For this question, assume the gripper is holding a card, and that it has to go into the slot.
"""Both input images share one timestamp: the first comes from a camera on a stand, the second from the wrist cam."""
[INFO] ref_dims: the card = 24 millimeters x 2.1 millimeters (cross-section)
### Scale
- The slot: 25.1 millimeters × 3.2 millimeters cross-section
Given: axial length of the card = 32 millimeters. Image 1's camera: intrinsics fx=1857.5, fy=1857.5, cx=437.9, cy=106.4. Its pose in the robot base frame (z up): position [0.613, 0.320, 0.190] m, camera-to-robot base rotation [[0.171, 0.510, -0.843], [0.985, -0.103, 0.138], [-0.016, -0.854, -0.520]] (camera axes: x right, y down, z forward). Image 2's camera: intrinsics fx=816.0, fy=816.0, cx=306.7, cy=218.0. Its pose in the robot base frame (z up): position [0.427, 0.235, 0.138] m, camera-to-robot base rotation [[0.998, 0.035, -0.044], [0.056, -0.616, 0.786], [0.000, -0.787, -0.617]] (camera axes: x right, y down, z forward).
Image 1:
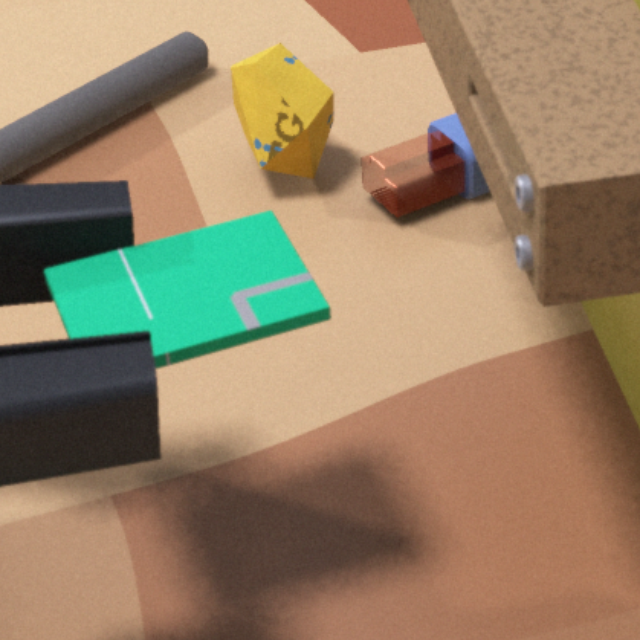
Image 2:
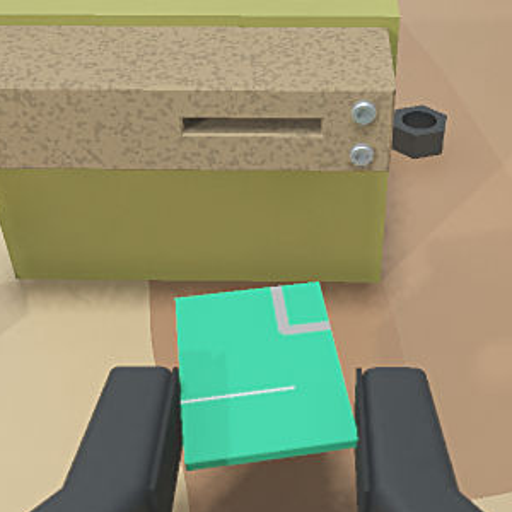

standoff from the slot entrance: 26.2 mm
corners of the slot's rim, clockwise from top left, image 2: (182,119), (321,120), (321,135), (183,134)
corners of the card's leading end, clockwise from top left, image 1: (272,209), (330,306), (331,319), (273,222)
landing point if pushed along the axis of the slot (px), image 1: (491,235)
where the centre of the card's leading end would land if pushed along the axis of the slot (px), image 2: (257,199)

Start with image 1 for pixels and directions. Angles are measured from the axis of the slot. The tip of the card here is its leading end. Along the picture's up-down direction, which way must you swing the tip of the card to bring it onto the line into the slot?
Downward

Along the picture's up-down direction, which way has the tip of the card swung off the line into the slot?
Upward

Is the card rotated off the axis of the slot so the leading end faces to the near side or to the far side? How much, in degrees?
8° to the far side

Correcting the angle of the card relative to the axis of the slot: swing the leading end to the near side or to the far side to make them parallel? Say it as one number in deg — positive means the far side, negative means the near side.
-8
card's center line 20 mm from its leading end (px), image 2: (262,387)
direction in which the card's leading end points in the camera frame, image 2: [-0.16, -0.63, 0.76]
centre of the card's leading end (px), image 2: (247,293)
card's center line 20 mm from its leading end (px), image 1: (155,302)

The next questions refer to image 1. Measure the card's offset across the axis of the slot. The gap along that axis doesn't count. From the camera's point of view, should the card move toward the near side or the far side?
Toward the near side.

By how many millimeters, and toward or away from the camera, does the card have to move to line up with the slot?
9.0 mm toward the camera.
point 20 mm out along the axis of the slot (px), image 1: (340,152)
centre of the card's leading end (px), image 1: (300,262)
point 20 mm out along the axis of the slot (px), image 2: (244,192)
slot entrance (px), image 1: (490,132)
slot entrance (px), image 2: (252,127)

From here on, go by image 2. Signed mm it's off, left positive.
-2.5 mm

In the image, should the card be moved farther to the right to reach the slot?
No
